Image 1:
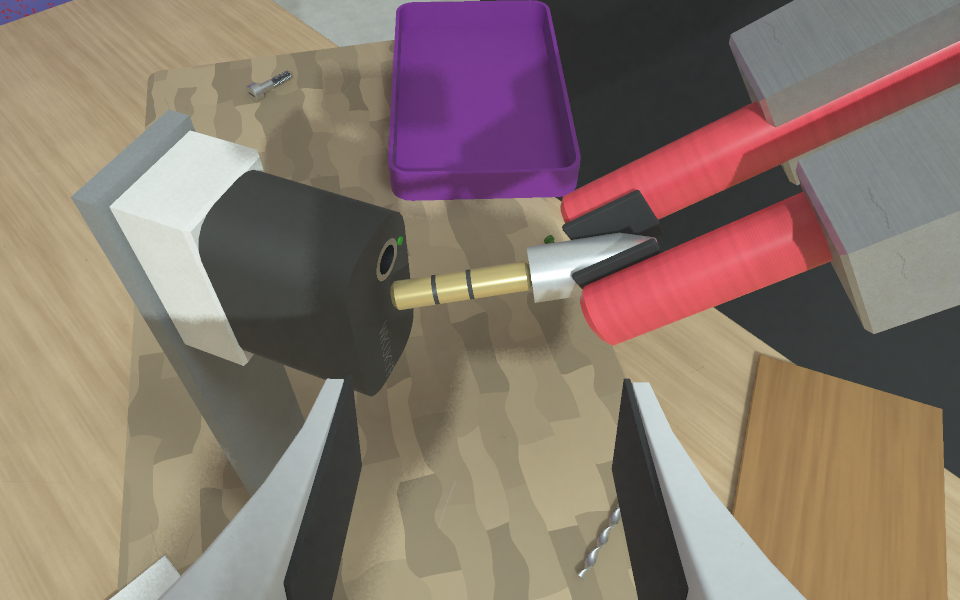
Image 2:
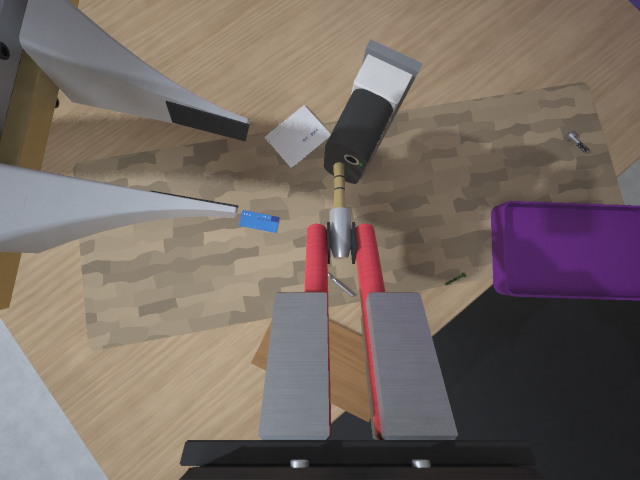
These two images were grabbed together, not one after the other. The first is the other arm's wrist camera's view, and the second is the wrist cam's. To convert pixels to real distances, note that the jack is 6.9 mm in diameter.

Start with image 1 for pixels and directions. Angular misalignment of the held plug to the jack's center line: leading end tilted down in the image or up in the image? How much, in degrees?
26.3 deg down

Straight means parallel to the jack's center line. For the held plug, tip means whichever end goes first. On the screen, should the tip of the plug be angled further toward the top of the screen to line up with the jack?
Yes
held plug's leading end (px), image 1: (392, 296)
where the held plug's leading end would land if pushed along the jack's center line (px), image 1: (376, 291)
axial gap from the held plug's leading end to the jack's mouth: 3.9 mm
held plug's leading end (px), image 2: (338, 164)
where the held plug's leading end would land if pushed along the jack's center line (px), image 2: (341, 158)
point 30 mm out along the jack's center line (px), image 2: (328, 205)
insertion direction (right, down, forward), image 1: [-0.93, -0.30, 0.23]
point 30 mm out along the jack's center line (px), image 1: (516, 300)

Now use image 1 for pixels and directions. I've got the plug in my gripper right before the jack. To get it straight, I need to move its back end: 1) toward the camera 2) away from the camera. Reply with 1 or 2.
1
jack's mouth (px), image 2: (351, 159)
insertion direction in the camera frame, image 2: [0.44, -0.89, 0.10]
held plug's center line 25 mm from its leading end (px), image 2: (339, 203)
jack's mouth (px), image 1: (386, 259)

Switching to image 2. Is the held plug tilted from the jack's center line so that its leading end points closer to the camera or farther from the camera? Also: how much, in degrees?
12.0 deg farther

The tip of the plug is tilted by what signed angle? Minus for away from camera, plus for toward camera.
-12.0°

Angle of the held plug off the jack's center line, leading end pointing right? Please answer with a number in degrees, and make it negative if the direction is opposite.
-25.0

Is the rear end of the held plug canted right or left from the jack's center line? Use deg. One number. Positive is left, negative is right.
-25.0
